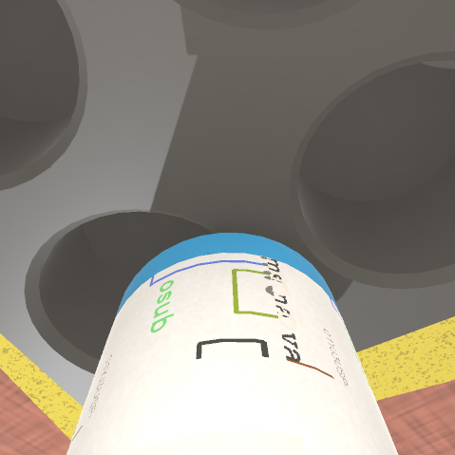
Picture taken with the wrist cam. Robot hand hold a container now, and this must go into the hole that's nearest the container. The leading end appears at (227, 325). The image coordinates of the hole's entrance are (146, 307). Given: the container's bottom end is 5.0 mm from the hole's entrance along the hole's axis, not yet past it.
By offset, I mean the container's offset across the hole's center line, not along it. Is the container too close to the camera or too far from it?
Too close
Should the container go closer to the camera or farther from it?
Farther
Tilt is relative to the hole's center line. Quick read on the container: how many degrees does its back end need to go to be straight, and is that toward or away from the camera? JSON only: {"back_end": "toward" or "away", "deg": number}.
{"back_end": "away", "deg": 10.2}
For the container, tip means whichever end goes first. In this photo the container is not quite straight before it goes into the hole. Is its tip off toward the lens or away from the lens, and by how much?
Away from the lens, 10.2°
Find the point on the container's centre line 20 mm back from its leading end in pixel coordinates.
(230, 427)
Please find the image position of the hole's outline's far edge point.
(141, 379)
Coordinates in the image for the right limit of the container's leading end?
(323, 333)
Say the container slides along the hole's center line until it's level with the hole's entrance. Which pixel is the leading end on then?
(228, 303)
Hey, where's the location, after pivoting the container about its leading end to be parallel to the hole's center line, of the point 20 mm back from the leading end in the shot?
(226, 444)
